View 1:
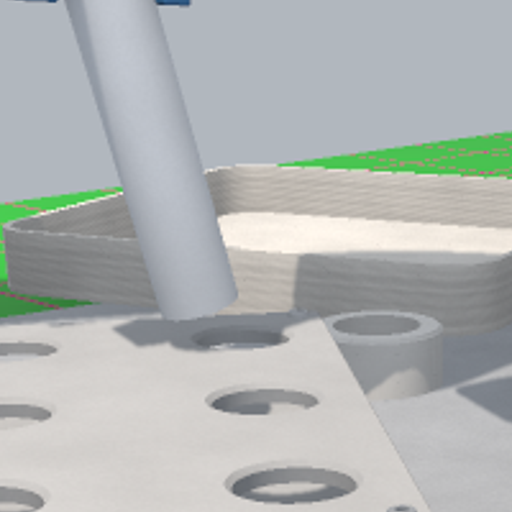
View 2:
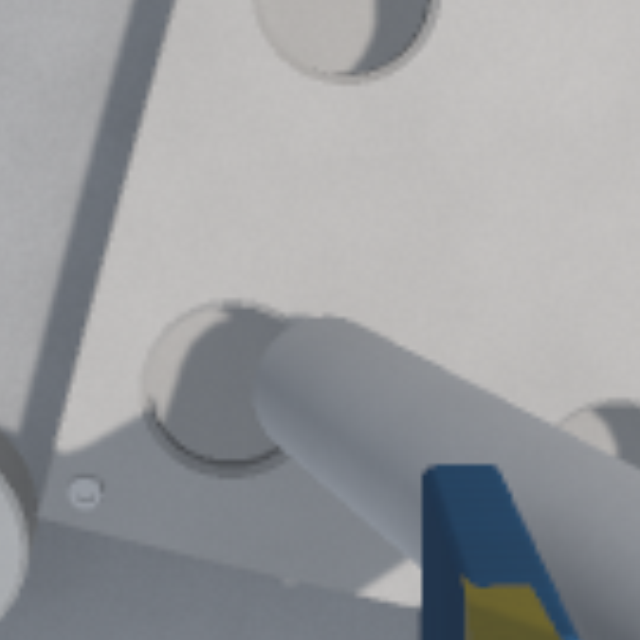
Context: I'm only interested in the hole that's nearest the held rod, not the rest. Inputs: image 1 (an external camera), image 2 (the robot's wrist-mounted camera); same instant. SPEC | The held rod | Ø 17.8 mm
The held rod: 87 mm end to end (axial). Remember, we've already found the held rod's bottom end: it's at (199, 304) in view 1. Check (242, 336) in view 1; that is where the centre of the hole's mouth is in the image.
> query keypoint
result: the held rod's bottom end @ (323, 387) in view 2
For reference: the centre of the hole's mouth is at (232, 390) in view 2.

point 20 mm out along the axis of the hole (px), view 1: (238, 249)
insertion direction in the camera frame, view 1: [0.01, 0.92, 0.38]
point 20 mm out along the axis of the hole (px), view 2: (238, 436)
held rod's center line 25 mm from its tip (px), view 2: (401, 441)
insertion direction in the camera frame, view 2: [-0.08, -0.12, 0.99]
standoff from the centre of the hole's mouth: 9.1 mm
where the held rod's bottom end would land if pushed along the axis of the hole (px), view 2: (316, 369)
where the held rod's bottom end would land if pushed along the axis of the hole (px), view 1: (202, 344)

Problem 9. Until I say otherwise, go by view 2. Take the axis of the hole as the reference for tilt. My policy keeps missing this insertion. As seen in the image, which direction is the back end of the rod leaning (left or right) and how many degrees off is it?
Right, 13.8 degrees

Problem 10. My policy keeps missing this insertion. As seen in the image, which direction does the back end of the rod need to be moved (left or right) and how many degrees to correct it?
Left, 13.8 degrees
